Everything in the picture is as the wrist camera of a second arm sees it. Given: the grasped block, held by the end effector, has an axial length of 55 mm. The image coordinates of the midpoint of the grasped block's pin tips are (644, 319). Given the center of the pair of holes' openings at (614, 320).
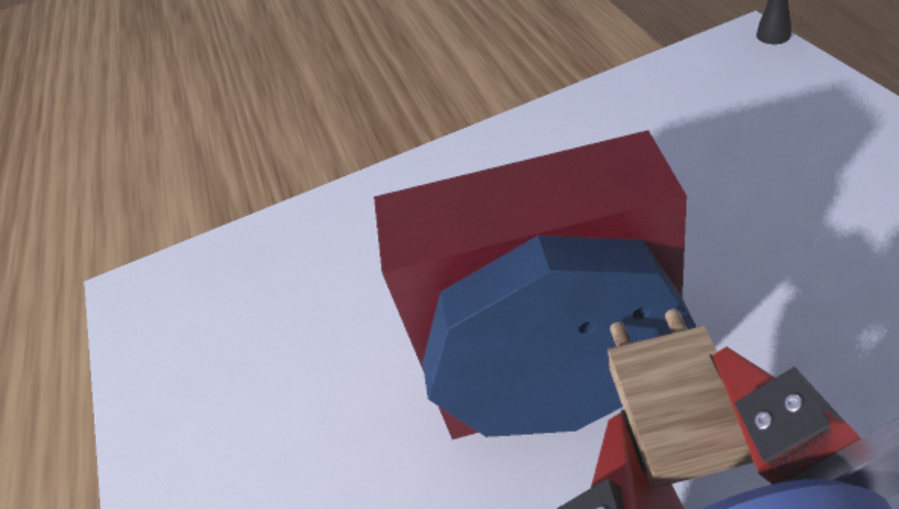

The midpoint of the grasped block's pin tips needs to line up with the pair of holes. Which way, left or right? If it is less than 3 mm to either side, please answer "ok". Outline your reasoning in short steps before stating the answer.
Tip at (644, 319), pair of holes at (614, 320)
Gap along the axis ≈ 3.6 mm
Pushed straight in, it lands at (640, 311)
Its miss has a component of 28.2 px right
Scale that way ≈ 3.02 px/mm
Offset = 28.2 / 3.02 = 9.3 mm
Answer: Left
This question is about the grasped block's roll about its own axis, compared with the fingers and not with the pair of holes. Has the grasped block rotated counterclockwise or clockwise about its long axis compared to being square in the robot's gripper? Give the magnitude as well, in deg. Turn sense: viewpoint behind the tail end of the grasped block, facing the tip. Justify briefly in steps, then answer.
Across its tip, its midline runs from (609, 327) to (678, 311)
Square in the fingers, that would run from (615, 338) to (673, 299)
So it's rolled about 31° clockwise
Answer: Clockwise, 31 degrees
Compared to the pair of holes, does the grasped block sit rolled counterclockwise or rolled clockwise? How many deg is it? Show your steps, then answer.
Across its tip, its midline runs from (609, 327) to (678, 311)
Matched to the pair of holes, that would run from (609, 328) to (678, 310)
So it's rolled about 1° clockwise
Answer: Clockwise, 1 degree
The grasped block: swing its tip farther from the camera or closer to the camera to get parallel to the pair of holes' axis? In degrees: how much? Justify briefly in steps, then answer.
If it were straight, the grasped block would be seen about 55° from end-on
It's seen about 51° from end-on
Its tail end leans 55 - 51 = 4° closer to the camera, so its tip points farther from the camera
Answer: Closer, 4 degrees
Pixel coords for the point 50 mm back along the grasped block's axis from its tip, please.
(701, 451)
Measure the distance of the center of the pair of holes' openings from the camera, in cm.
23.7 cm
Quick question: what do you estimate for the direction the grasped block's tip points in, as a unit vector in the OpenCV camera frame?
[-0.22, -0.64, 0.74]
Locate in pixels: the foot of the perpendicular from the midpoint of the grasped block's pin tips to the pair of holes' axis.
(617, 329)
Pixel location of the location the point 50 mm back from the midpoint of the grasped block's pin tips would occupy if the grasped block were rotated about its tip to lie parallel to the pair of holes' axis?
(703, 456)
